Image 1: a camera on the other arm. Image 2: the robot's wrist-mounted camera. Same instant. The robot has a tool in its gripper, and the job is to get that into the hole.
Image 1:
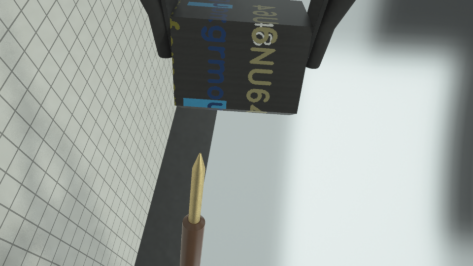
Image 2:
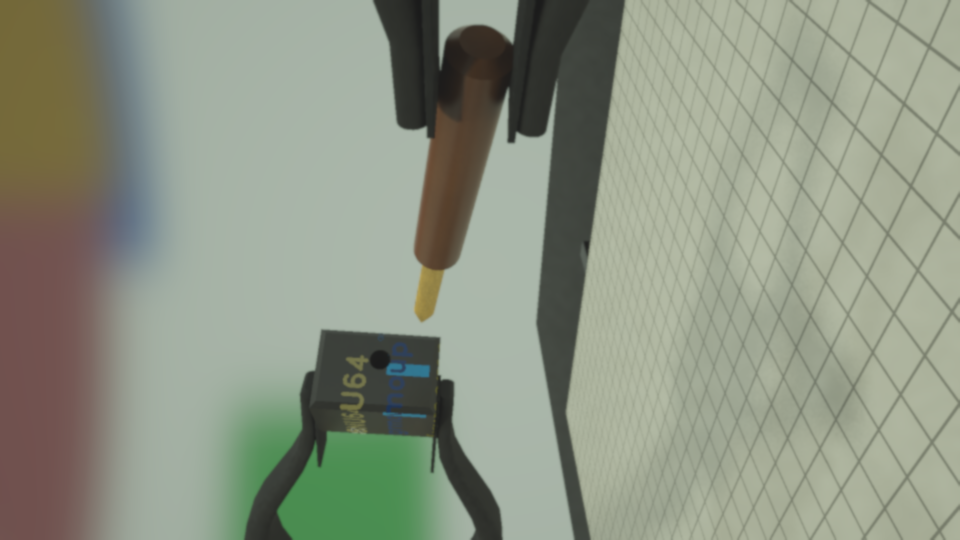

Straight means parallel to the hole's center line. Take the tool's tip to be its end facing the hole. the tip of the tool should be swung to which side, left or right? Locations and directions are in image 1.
left
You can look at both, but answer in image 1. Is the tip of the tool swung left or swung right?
It's swung right.
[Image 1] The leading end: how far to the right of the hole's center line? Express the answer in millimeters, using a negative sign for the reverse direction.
-12.4
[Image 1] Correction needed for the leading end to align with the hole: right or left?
Right
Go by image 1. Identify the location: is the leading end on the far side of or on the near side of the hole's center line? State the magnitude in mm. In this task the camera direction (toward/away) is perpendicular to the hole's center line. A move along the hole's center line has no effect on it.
1.7 mm to the far side
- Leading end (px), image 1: (200, 153)
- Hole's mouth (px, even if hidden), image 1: (235, 90)
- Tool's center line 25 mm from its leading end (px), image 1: (196, 197)
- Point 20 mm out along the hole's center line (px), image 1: (232, 136)
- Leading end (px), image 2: (421, 321)
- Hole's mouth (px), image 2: (380, 359)
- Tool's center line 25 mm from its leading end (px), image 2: (430, 281)
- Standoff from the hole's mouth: 30.4 mm
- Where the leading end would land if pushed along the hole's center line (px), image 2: (420, 359)
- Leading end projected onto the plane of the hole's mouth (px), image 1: (199, 86)
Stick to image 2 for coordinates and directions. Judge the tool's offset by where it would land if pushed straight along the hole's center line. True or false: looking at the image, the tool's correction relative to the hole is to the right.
False
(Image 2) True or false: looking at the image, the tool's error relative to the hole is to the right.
True
